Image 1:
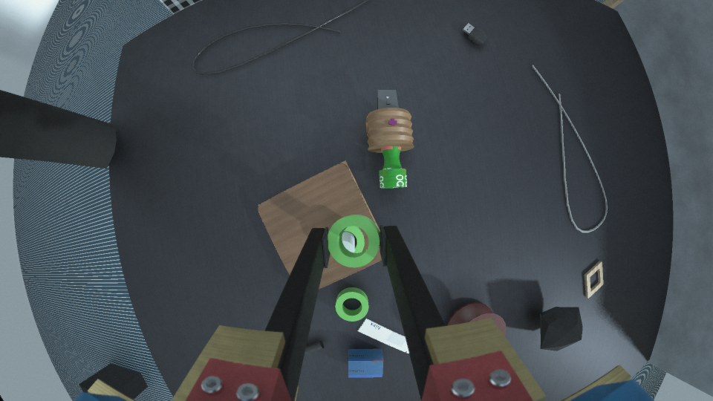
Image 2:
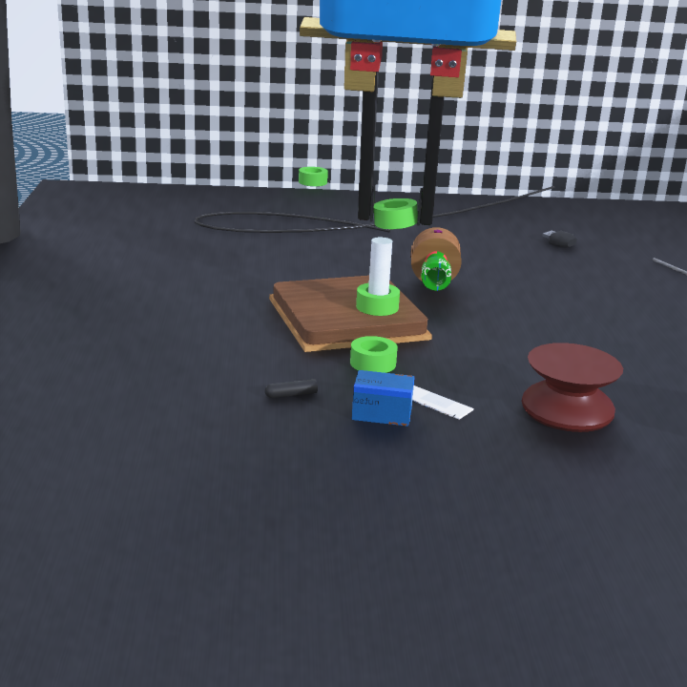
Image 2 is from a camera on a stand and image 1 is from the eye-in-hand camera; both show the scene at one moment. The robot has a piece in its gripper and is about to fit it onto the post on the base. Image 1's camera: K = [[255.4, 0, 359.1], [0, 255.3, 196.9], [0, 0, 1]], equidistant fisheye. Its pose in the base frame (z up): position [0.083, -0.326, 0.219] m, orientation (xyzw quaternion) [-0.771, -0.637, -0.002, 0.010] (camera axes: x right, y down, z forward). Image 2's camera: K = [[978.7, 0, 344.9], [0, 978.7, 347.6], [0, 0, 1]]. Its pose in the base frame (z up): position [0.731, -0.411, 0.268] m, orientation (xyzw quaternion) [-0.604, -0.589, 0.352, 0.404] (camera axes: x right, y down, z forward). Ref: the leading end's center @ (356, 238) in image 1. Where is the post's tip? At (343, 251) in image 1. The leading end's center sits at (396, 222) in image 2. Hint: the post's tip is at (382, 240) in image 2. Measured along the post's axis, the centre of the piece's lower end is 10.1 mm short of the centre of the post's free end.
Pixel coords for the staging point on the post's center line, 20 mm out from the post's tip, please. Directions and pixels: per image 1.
(342, 258)
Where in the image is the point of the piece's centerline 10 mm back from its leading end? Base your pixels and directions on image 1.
(353, 241)
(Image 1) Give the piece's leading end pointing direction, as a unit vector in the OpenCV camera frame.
[0.13, 0.02, 0.99]
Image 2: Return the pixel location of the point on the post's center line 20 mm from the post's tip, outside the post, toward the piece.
(384, 211)
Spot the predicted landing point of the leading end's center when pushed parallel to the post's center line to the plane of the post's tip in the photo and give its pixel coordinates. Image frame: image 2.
(395, 237)
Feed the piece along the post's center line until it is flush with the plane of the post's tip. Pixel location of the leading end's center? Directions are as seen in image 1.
(356, 236)
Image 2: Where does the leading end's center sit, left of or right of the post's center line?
right
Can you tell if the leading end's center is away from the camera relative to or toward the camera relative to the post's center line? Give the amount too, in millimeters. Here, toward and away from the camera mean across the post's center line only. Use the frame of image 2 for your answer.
9.2 mm away
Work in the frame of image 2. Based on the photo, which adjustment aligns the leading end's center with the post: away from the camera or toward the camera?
toward
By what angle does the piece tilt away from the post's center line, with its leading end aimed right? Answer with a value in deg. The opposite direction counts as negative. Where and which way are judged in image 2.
8
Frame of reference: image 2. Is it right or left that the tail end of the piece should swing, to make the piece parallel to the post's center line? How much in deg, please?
8° right
